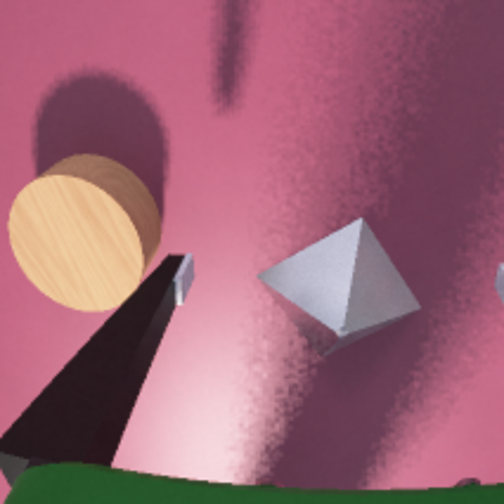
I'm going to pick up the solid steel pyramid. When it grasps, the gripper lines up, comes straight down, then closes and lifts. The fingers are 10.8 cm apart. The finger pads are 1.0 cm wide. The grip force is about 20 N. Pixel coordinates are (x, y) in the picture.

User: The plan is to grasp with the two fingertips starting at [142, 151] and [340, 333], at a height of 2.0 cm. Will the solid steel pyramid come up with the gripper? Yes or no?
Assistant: No
